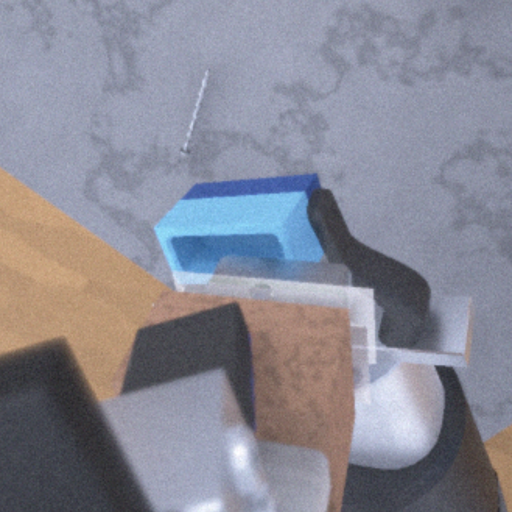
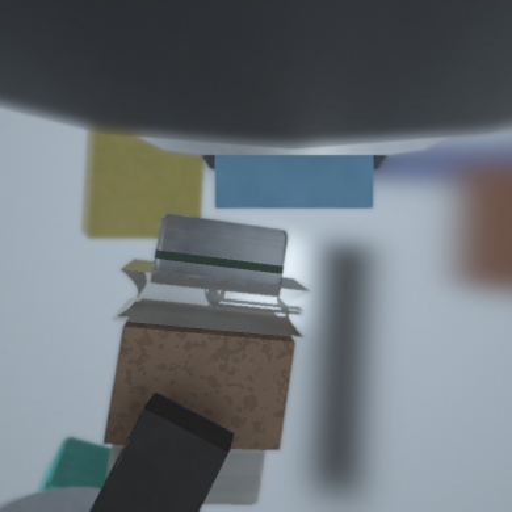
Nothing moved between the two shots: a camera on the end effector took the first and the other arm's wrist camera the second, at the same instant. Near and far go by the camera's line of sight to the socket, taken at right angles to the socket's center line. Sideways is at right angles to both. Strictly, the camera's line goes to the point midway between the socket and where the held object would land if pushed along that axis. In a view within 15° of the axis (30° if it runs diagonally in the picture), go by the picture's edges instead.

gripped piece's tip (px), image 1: [285, 277]
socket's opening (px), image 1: [225, 256]
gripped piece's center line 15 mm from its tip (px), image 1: [270, 321]
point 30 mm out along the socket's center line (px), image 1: [164, 338]
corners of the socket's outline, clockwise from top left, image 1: [166, 238], [275, 235], [289, 276], [182, 275]
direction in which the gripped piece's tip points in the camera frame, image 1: [0.30, -0.48, 0.82]
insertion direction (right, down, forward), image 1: [0.44, -0.47, 0.76]
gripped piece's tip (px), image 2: [226, 221]
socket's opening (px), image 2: [294, 208]
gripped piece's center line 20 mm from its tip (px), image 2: [214, 300]
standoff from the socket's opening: 0.0034 m
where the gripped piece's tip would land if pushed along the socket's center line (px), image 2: [226, 208]
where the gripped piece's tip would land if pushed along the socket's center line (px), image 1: [290, 268]
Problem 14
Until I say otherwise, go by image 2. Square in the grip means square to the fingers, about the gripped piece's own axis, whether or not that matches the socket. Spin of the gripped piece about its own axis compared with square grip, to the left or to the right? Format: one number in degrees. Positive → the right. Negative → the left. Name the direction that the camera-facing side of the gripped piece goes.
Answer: 12
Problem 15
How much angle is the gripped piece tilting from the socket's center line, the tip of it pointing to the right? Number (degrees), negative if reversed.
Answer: 9
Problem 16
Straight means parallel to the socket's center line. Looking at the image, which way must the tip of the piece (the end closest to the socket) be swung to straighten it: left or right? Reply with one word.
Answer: left
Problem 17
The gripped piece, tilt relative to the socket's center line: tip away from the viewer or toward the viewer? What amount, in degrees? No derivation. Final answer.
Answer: away, 2°
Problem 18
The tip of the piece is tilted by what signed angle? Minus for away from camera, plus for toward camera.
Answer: -2°
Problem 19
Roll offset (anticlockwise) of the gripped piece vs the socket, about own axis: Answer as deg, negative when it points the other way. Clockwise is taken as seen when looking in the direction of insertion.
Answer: -12
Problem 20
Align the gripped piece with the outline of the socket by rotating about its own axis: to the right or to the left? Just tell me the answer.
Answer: left
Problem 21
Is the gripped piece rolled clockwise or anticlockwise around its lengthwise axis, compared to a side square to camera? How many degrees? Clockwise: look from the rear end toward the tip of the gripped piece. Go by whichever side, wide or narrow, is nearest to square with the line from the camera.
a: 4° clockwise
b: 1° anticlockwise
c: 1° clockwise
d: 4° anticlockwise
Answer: a
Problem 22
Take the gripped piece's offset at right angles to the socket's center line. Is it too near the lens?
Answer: Yes
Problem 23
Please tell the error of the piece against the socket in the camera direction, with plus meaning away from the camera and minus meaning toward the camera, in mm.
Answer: -2.3 mm
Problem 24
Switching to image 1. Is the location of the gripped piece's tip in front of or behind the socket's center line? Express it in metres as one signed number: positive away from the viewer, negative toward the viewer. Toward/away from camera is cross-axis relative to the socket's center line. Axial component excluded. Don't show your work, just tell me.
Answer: -0.0094
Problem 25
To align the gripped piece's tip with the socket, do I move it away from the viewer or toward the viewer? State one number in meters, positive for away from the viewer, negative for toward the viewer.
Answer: 0.0094
